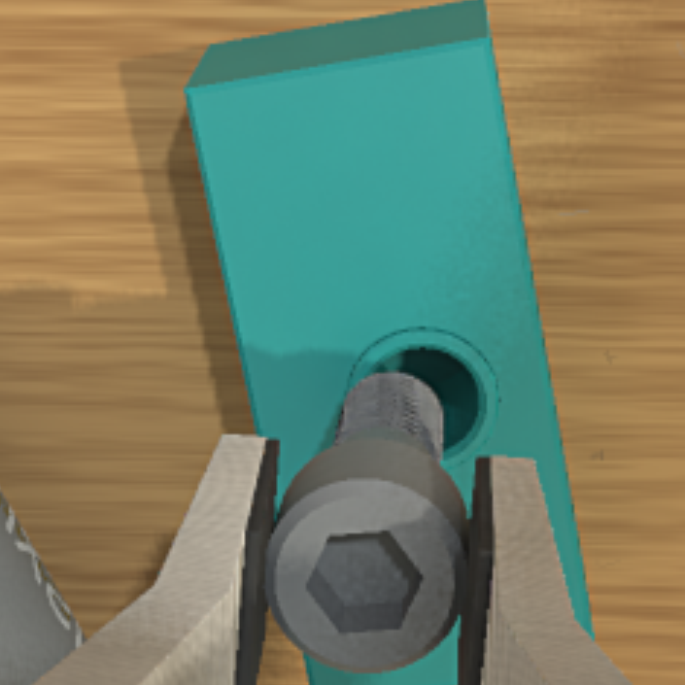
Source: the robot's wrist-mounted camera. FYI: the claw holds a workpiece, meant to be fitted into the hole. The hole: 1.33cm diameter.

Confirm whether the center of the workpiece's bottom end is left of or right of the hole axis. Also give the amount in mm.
Left, 3.3 mm

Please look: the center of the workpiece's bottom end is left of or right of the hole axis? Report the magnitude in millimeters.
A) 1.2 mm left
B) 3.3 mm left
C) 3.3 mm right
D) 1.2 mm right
B

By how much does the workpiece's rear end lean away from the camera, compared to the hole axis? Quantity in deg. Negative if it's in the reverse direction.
-4

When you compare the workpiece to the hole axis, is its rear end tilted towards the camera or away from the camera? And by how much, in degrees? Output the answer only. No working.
Towards, 4 degrees

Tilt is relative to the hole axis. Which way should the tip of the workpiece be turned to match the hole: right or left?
Left

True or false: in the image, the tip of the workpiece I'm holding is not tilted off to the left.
True

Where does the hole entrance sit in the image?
[422, 404]

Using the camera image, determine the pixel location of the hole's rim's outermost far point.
[419, 457]

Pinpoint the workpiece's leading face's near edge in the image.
[395, 371]

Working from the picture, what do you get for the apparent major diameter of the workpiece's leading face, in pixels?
102 px

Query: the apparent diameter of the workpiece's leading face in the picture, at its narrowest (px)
97 px

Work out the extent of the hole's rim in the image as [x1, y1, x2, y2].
[364, 350, 479, 457]

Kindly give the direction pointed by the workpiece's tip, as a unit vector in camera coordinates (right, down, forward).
[0.02, -0.14, 0.99]

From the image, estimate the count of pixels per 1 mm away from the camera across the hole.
8.2

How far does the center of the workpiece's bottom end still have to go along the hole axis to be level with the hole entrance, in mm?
4.7 mm

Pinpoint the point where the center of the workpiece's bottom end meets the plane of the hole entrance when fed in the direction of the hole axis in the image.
[393, 404]

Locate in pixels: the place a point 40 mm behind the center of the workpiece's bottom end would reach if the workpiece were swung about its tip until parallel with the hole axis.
[379, 592]

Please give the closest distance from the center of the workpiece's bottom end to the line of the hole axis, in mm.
3.3 mm
